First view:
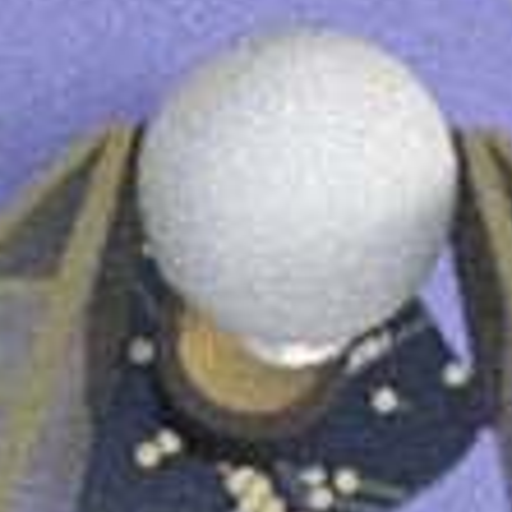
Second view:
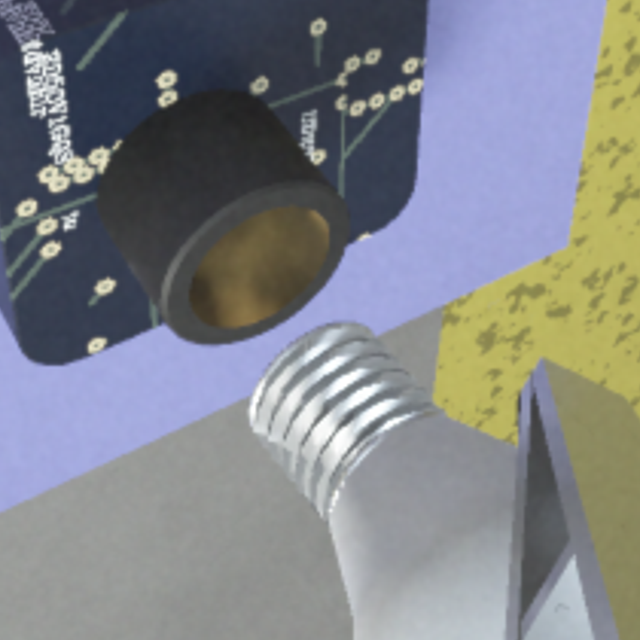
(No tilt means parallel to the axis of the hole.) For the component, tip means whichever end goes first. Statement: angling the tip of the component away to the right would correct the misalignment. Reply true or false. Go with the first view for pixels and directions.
false
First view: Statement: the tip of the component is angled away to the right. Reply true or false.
true
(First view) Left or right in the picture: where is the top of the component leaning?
Left
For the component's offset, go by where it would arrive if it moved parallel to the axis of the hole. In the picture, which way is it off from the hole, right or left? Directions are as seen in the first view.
right
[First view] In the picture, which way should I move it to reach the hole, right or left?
left
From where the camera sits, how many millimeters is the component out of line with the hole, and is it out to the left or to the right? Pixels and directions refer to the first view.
2.4 mm, to the right
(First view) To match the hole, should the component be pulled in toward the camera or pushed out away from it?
Pulled in
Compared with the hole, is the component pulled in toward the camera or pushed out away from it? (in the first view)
Pushed out
